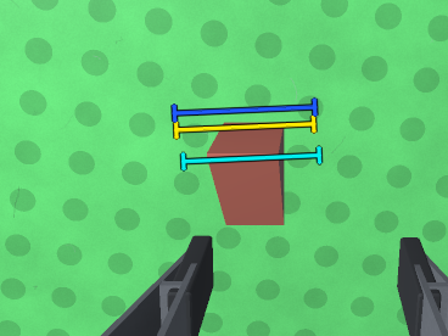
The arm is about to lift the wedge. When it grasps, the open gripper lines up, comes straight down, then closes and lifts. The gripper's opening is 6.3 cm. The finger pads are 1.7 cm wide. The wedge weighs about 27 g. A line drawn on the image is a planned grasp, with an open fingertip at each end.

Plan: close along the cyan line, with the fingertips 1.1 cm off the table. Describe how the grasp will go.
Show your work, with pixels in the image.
Open fingertips: [183, 161] and [319, 155]
Way in: clear.
The fingers overlap it by 2.2 cm from their tips.
Width at the pads: 2.9 cm
Once gripped, the pads press on it head-on.
Weight: about 27 g
Center of mass: [251, 170], 0.6 cm horizontally from the middle of where it's gripped
The pads can hold that.
Answer: It's held firmly, and lifts cleanly.
